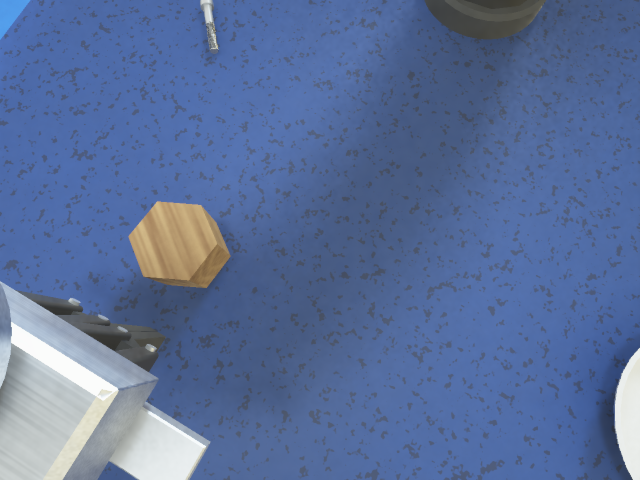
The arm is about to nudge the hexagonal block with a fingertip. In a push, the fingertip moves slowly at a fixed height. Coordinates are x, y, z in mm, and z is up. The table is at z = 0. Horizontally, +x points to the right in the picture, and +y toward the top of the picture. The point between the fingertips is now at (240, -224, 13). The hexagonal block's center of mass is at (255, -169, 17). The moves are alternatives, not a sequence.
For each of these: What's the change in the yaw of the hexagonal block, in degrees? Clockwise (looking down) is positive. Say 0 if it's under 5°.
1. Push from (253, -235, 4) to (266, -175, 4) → -27
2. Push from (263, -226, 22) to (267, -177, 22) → -29
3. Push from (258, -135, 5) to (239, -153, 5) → -31
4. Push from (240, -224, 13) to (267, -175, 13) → -30
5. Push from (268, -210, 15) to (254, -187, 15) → 13
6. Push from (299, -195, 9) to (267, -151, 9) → -46
